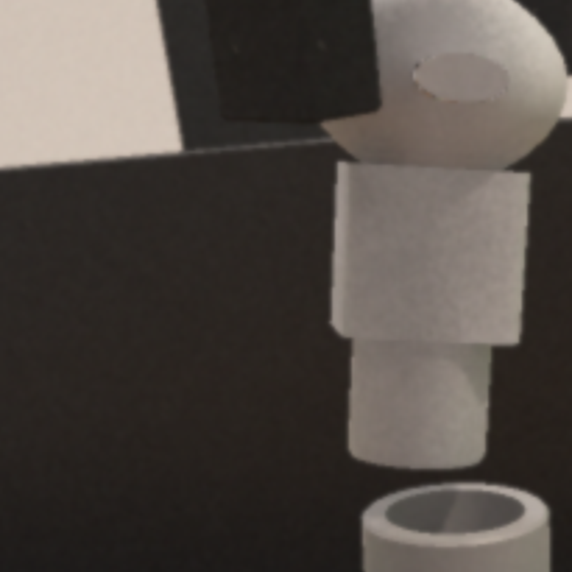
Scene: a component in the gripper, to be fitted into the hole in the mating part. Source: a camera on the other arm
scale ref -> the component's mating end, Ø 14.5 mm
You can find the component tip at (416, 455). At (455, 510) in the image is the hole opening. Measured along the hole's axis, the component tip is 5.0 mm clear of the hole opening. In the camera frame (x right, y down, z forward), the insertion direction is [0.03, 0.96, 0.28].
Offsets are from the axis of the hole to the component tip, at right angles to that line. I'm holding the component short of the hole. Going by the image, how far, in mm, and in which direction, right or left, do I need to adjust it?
4 mm, right
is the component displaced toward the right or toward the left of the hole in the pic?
toward the left
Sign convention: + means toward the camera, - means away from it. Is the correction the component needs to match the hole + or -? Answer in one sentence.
The correction is +.
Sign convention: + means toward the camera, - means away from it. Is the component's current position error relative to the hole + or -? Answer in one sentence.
The error is -.
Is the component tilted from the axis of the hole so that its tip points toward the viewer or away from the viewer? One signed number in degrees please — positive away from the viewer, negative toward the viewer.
-5
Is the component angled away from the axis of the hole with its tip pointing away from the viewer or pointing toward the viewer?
toward
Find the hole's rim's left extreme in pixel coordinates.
(384, 513)
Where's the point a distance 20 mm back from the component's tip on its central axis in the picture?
(426, 265)
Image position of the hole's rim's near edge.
(457, 534)
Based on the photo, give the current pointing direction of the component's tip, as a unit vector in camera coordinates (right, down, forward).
[-0.06, 0.98, 0.19]
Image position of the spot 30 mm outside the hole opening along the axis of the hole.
(444, 222)
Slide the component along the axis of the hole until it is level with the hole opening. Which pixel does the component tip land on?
(418, 500)
